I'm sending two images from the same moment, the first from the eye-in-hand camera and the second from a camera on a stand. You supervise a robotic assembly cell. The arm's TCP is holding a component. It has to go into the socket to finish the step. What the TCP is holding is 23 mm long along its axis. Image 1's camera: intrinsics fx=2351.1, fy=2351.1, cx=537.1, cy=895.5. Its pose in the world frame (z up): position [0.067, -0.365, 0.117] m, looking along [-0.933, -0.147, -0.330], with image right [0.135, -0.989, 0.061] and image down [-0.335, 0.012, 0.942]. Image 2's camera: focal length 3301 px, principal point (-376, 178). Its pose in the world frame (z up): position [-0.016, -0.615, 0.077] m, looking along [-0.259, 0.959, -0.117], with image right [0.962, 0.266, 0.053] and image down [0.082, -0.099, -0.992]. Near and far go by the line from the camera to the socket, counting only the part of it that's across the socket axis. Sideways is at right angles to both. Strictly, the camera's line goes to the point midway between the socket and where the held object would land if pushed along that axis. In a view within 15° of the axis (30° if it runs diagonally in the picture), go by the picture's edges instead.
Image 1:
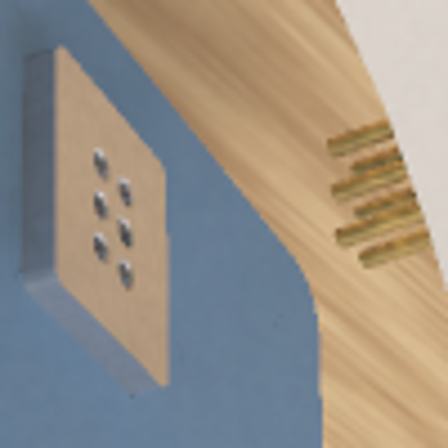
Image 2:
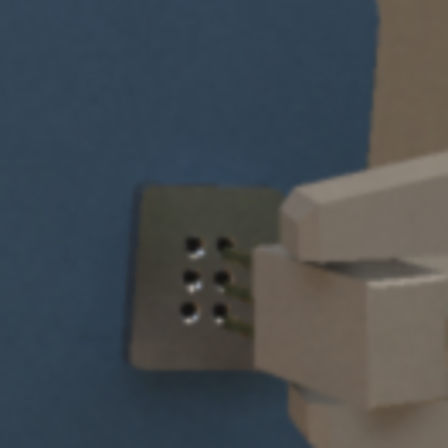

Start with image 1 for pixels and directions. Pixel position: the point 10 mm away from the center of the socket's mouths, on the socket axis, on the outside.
(288, 170)
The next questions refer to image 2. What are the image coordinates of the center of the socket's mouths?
(207, 279)
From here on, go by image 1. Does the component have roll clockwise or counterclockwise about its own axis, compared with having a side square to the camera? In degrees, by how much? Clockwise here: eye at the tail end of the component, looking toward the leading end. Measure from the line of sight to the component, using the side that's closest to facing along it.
clockwise, 33 degrees
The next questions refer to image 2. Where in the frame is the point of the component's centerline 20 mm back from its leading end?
(385, 334)
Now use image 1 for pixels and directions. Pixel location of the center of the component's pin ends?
(347, 205)
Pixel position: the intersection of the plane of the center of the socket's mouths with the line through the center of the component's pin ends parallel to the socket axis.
(135, 264)
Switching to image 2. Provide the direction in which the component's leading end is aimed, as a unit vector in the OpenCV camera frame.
[-0.30, -0.13, 0.95]
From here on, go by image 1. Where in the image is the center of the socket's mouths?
(114, 219)
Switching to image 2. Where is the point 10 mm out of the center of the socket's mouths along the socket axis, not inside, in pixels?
(259, 300)
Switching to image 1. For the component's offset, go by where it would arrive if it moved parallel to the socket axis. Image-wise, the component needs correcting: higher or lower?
Higher
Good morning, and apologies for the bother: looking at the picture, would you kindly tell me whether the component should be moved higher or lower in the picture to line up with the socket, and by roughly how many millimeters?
Higher, by 2 mm
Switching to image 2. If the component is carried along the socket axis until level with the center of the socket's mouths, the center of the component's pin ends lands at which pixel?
(181, 261)
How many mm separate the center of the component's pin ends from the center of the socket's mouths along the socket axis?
12 mm
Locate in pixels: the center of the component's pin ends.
(243, 286)
